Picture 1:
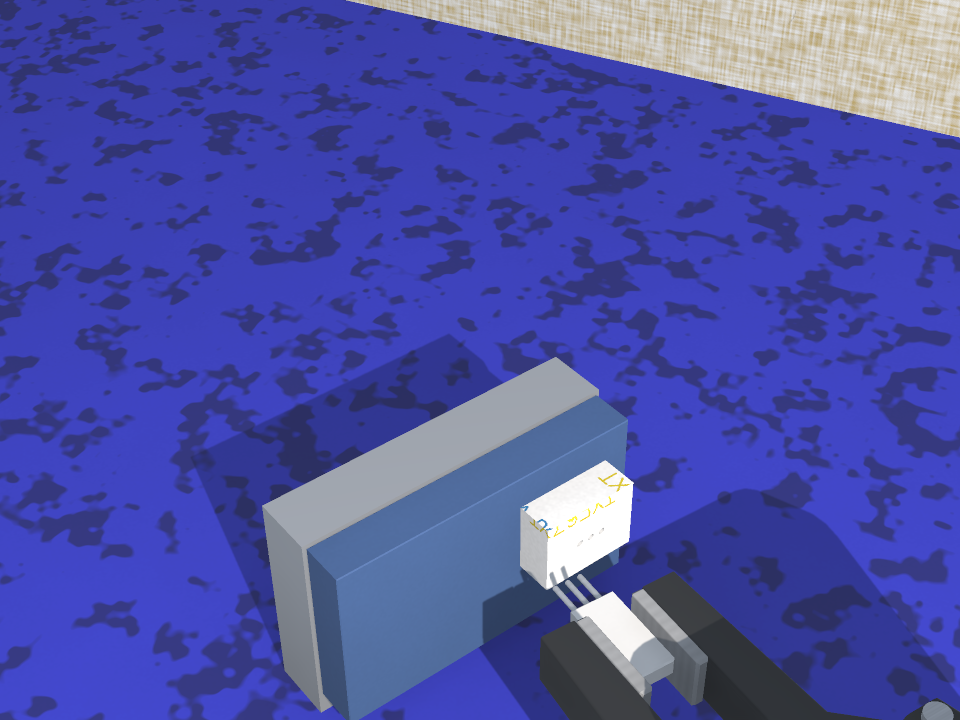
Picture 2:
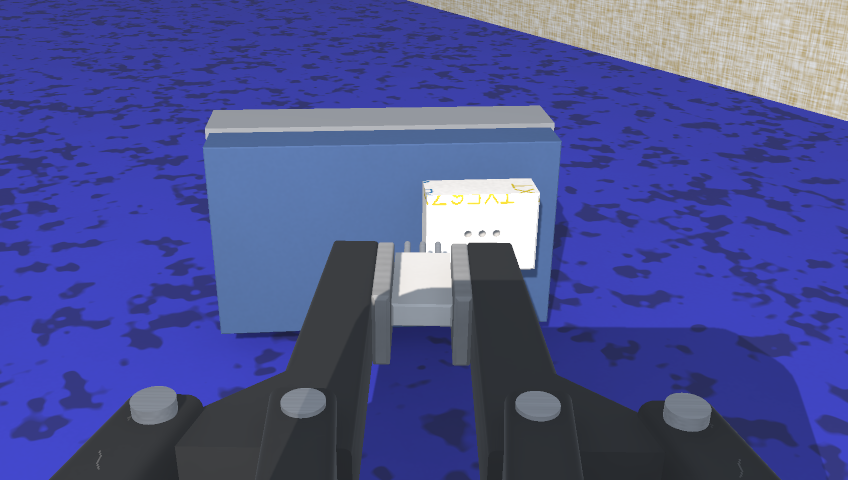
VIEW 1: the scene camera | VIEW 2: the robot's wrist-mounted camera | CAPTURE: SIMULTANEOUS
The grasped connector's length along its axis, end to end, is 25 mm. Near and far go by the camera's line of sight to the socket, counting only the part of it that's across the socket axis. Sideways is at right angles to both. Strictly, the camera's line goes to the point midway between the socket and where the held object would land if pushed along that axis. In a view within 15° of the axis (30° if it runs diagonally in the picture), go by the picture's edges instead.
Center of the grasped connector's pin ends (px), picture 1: [567, 582]
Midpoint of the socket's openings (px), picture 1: [591, 537]
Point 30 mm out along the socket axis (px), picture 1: [709, 639]
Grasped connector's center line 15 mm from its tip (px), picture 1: [618, 638]
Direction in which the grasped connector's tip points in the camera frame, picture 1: [-0.53, -0.53, 0.66]
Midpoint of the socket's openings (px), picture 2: [482, 234]
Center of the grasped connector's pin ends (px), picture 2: [422, 243]
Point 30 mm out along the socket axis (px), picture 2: [515, 318]
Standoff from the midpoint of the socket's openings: 7 mm
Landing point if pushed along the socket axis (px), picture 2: [419, 228]
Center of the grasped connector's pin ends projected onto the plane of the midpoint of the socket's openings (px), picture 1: [543, 560]
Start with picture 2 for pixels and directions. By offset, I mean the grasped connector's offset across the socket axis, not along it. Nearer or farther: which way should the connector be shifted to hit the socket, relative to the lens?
Farther
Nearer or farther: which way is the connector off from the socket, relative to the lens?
Nearer
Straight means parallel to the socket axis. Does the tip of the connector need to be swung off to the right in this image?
No.
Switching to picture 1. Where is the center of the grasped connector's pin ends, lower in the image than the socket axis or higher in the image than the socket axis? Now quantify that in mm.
9 mm lower
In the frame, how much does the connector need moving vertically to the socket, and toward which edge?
9 mm, toward the top edge
